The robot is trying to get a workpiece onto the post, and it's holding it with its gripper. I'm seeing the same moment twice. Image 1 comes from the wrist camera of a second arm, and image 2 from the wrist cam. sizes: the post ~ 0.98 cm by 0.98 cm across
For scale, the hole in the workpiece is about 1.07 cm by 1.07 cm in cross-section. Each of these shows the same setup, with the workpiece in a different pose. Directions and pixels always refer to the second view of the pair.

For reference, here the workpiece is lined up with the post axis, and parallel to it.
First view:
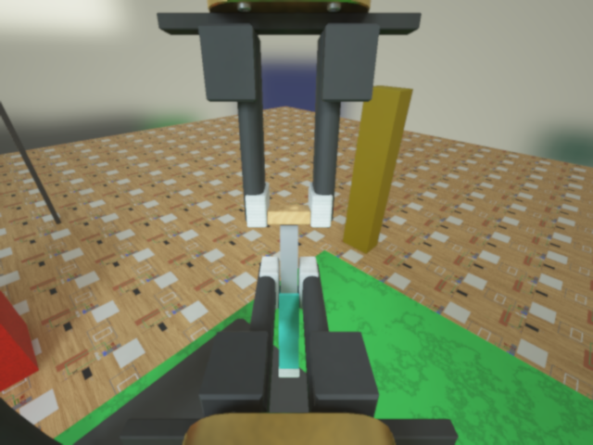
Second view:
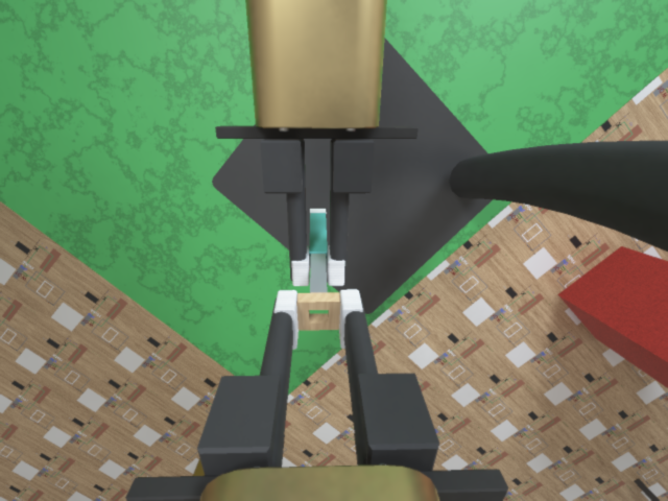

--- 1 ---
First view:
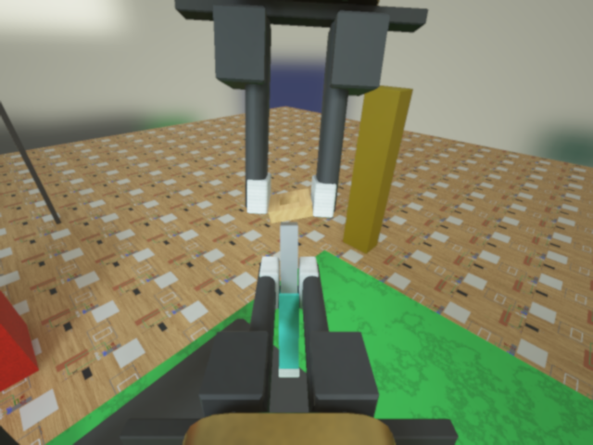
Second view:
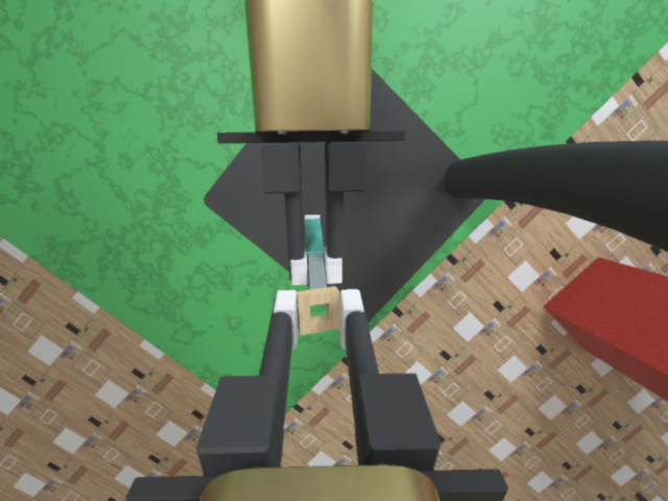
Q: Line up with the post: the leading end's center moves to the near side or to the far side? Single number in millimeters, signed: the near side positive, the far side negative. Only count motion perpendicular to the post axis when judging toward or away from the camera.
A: -0.6
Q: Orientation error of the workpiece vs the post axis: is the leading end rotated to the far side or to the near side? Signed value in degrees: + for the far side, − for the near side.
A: 15
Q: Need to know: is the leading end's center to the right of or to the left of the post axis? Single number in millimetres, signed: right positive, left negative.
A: -1.4
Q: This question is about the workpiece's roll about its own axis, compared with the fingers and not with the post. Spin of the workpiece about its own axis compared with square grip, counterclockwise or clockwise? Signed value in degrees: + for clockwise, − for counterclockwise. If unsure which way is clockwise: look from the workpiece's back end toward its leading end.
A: -2
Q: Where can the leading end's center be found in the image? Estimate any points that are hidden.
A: [317, 307]

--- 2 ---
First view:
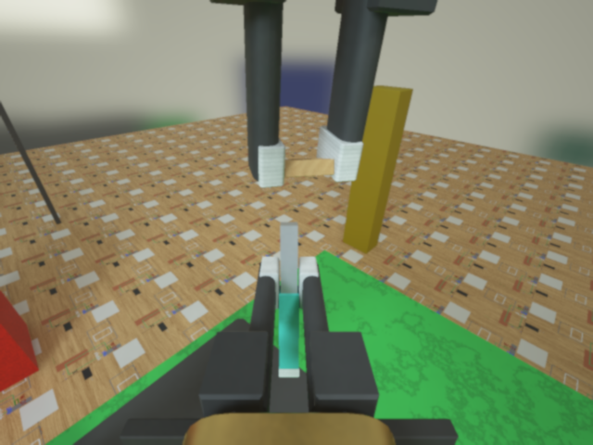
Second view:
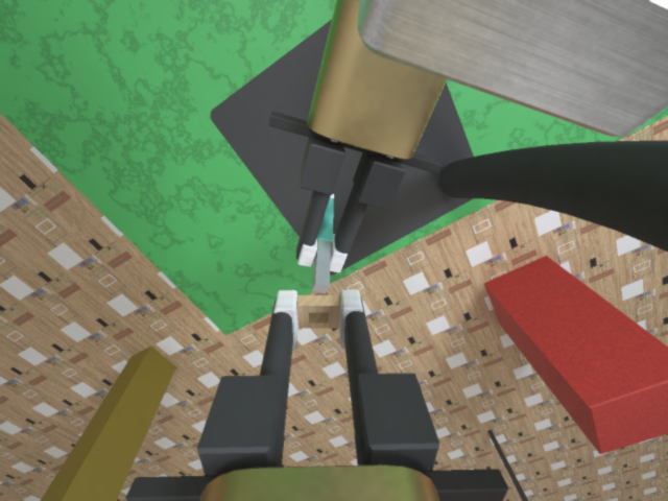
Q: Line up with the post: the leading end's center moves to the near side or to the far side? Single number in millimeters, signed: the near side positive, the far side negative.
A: -23.2
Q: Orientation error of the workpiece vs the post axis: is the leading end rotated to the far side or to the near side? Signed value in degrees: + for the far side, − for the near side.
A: 2
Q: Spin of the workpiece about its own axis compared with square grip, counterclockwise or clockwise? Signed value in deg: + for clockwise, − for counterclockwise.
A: 0
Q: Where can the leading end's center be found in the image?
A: [318, 307]
